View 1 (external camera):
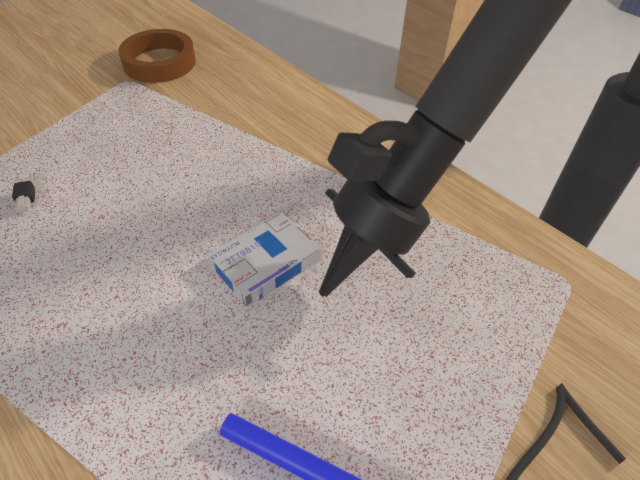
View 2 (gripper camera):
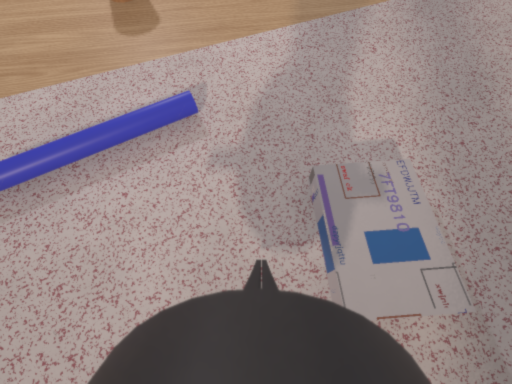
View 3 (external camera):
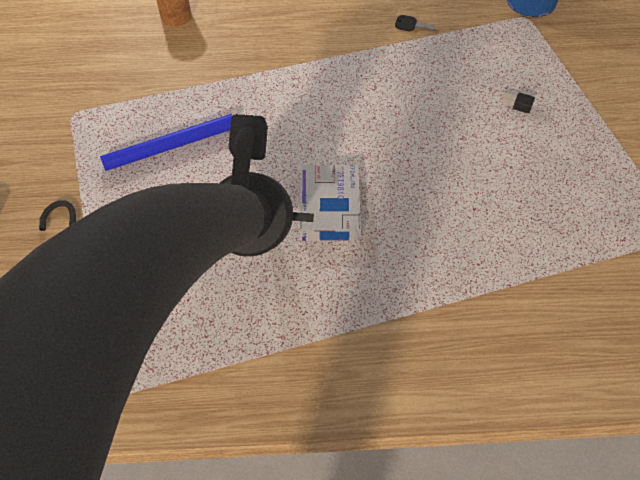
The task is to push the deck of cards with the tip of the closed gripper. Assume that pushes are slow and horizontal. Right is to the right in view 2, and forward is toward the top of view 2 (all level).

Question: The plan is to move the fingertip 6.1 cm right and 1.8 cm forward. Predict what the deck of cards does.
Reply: It slides along with almost no turn.

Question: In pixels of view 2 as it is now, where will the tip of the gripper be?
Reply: [367, 232]

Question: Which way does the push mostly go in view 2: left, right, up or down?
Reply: right
